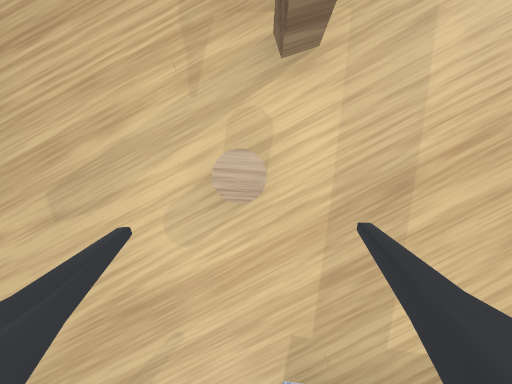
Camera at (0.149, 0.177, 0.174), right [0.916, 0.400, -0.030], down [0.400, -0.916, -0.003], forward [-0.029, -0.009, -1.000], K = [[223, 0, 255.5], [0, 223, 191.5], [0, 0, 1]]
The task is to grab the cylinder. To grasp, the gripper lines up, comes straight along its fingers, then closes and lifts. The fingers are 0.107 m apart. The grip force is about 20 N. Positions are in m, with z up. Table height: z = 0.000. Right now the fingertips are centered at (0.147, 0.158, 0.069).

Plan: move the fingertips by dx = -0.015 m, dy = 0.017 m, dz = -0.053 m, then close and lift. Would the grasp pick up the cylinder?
Yes.

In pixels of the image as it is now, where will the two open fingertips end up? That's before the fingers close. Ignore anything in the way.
(165, 187) and (315, 184)

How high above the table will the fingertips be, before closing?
0.016 m

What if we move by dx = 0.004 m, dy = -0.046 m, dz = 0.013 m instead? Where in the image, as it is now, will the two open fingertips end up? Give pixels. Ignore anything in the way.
(79, 338) and (335, 337)

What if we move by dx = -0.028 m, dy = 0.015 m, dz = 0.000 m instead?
(90, 179) and (313, 173)
